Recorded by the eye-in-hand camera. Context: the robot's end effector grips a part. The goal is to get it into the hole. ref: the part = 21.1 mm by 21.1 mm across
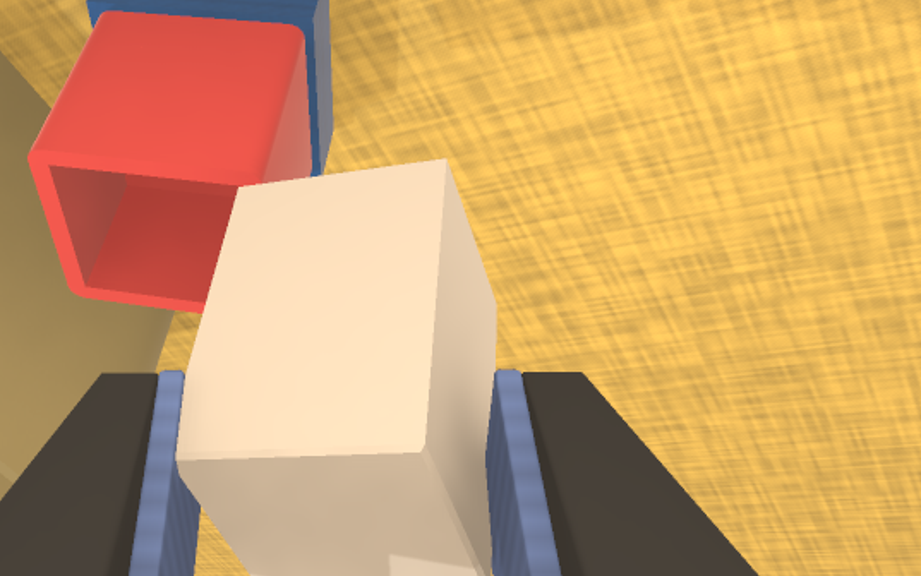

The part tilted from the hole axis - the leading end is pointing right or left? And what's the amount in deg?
left, 1.0°
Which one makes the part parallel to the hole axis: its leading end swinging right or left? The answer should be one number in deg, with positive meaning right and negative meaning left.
1.0
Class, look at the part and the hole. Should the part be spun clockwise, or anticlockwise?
clockwise
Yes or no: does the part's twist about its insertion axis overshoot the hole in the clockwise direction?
No
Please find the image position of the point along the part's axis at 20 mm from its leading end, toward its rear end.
(346, 412)
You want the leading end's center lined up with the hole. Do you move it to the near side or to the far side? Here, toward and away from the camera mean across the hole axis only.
far side
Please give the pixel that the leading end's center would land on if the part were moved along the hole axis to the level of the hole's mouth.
(375, 217)
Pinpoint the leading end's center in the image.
(370, 243)
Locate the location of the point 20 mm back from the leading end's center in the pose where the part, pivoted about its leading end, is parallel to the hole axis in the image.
(340, 417)
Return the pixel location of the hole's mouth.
(156, 240)
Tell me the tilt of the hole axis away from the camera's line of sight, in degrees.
53.7°
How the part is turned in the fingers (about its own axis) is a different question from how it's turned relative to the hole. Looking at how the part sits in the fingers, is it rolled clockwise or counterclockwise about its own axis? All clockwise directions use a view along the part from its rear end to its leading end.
counterclockwise
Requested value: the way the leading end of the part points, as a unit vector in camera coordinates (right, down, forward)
[0.19, -0.65, 0.74]
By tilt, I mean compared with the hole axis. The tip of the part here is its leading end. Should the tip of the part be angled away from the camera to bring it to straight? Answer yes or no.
no
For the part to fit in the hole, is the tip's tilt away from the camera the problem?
Yes
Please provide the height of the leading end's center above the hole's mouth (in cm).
0.35 cm
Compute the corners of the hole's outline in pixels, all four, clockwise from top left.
(48, 164), (241, 186), (256, 309), (85, 286)
